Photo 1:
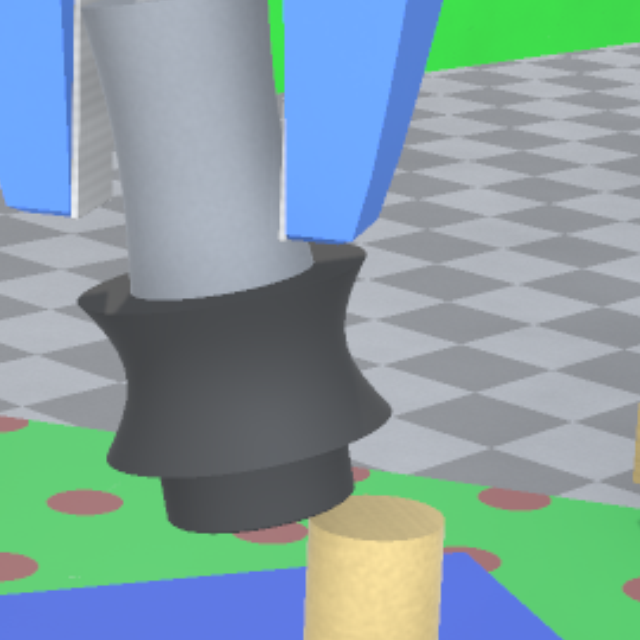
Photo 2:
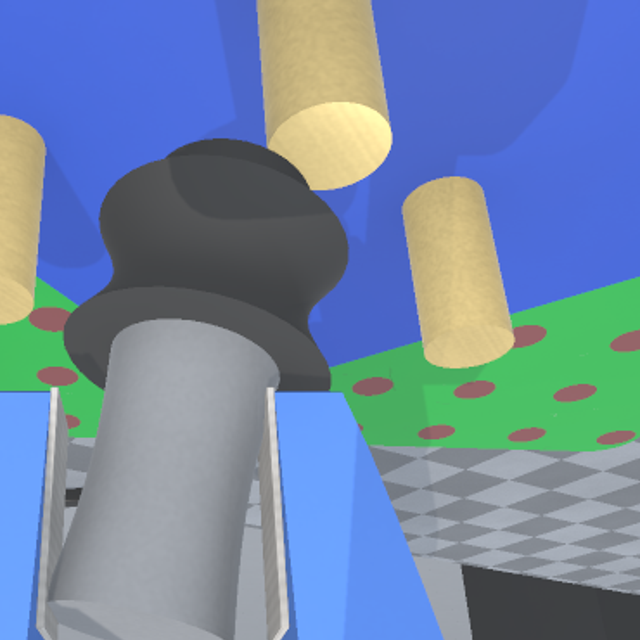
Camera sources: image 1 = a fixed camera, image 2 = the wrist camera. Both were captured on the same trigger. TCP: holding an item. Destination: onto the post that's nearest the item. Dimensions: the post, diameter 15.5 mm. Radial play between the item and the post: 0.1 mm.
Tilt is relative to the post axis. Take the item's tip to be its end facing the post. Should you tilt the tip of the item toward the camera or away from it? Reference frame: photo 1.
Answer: away
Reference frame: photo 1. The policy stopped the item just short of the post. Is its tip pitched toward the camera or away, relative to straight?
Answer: Its tip is pitched toward the camera.
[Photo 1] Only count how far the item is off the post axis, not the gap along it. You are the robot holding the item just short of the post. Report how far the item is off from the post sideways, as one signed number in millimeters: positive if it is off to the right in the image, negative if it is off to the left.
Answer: -13.1 mm
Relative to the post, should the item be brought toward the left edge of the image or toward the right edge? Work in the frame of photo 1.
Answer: It should be brought toward the right edge.
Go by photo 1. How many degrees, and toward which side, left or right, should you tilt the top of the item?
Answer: 11.5 degrees, right
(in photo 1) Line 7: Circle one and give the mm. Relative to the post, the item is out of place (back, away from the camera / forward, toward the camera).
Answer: Forward, toward the camera, 3.2 mm
